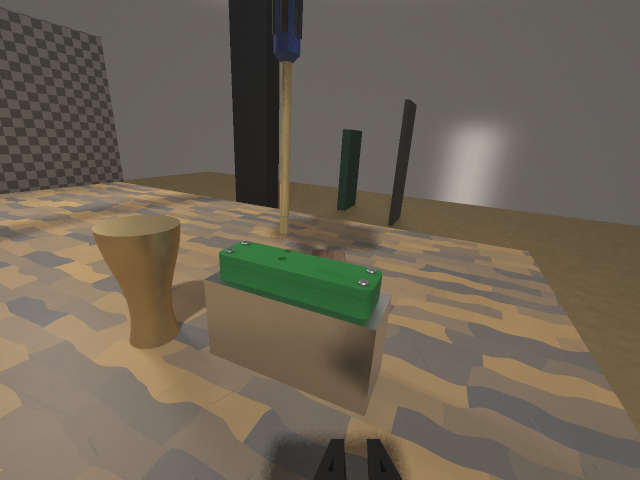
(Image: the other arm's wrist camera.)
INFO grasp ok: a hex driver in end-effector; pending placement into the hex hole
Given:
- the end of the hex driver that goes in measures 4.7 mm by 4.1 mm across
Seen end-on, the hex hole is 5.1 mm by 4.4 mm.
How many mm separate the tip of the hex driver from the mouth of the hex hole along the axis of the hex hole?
15.0 mm
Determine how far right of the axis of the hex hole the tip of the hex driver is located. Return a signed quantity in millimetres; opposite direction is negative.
+0.6
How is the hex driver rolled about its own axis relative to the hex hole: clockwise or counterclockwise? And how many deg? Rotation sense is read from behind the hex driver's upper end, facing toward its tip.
Hard to tell from this view: probably between 10° clockwise and 44° counterclockwise. I'd look again from closer, or from another side.
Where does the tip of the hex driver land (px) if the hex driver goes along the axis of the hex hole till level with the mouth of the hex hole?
[283, 258]
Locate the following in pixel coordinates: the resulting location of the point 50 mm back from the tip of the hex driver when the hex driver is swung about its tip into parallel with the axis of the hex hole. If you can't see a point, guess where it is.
[285, 135]
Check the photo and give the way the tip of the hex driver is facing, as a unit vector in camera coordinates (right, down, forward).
[-0.06, 0.94, 0.33]
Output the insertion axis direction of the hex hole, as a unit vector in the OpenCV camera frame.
[-0.06, 0.94, 0.33]
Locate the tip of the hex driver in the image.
[284, 232]
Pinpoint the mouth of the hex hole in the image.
[282, 258]
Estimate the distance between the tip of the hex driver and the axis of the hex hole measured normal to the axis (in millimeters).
1.1 mm
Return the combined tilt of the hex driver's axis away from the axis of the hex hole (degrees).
0°
